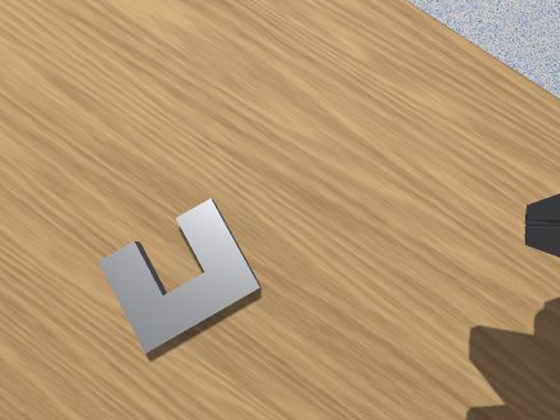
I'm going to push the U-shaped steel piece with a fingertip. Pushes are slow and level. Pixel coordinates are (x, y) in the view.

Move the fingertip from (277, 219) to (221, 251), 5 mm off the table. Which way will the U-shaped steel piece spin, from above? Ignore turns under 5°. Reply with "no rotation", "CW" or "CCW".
no rotation
